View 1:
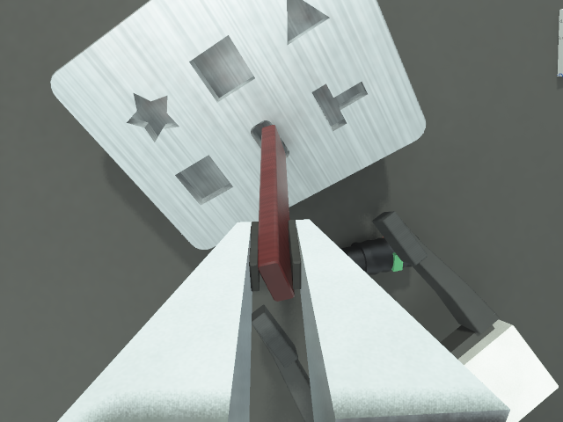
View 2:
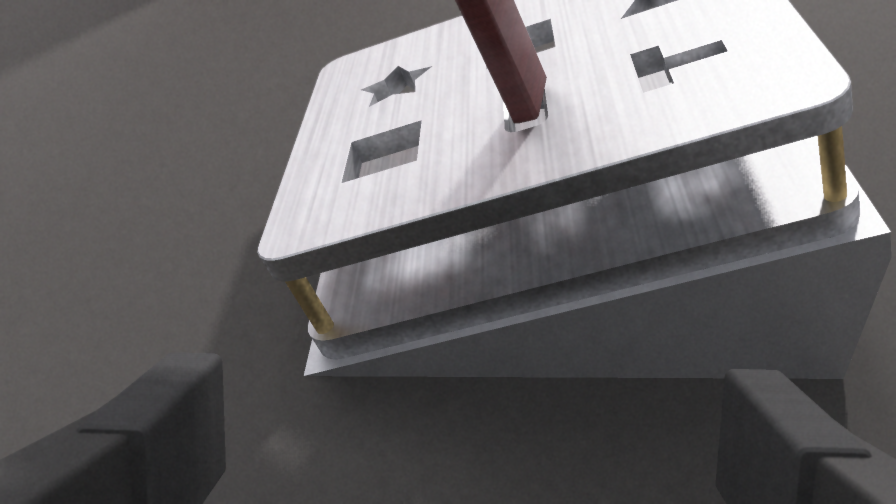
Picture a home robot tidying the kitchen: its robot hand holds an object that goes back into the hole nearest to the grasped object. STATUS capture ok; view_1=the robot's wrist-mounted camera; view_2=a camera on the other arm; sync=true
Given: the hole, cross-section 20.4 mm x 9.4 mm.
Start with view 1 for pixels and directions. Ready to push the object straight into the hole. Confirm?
No. Swing the object's back end 7° nearer to the camera, pivoting on its leading end. Twist it 13° anticlockwise, as seen from its back end. Shift the object 2 mm to the left and 1 mm further from the camera. Then push it straight in.

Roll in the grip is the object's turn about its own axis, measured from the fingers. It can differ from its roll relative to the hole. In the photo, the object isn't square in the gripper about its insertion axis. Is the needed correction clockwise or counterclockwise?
Clockwise

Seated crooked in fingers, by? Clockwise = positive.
-16°

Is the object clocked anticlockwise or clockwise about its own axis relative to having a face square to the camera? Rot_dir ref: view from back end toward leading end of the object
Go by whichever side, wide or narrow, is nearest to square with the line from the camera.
anticlockwise
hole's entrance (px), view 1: [270, 142]
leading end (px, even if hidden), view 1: [273, 141]
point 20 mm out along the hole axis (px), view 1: [270, 159]
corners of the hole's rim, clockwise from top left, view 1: [250, 130], [267, 120], [289, 154], [273, 163]
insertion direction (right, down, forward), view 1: [-0.04, -0.52, 0.85]
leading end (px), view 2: [530, 100]
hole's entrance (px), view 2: [524, 107]
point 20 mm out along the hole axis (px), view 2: [500, 36]
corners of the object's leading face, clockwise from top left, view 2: [524, 83], [546, 77], [537, 119], [515, 124]
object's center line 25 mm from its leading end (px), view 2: [493, 17]
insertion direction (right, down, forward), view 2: [0.34, 0.75, 0.57]
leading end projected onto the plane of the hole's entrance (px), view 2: [532, 104]
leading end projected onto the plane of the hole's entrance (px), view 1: [273, 140]
